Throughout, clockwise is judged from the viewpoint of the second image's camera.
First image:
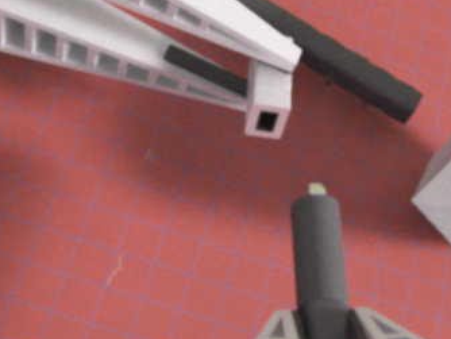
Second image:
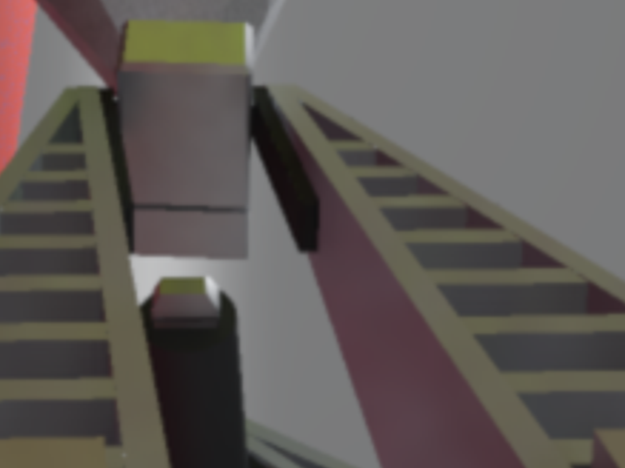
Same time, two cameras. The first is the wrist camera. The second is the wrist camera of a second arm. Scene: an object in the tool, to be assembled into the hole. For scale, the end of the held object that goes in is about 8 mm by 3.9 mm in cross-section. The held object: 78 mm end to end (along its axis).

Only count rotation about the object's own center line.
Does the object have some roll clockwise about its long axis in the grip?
no
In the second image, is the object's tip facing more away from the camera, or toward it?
toward
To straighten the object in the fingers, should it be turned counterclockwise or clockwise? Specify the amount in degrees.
clockwise, 10°
